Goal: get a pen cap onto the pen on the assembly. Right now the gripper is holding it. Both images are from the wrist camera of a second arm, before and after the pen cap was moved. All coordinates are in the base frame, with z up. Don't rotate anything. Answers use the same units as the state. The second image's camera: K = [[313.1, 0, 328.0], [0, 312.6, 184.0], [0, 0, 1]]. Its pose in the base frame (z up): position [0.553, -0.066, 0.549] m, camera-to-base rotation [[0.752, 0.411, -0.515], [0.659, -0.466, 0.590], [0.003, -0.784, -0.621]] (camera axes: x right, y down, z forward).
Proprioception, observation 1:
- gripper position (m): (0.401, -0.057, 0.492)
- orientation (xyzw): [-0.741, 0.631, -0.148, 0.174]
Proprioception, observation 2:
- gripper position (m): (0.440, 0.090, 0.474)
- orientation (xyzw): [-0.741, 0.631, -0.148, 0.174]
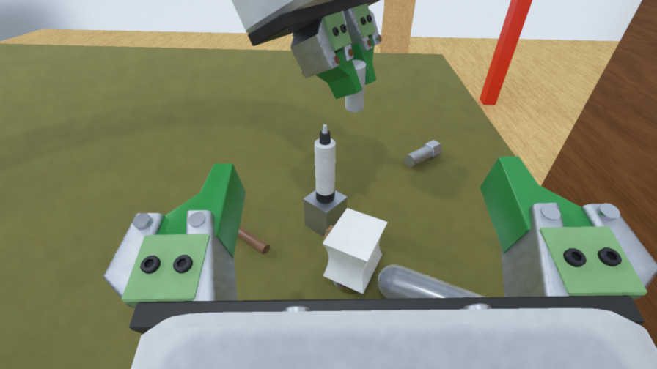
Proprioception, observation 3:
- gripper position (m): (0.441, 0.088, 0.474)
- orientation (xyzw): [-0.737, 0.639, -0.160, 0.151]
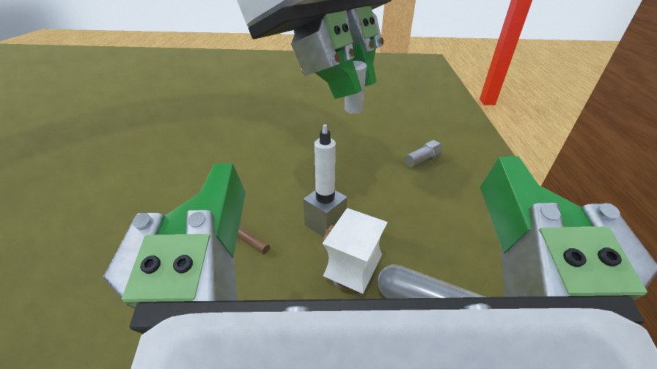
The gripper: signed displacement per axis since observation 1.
(0.040, 0.145, -0.018)
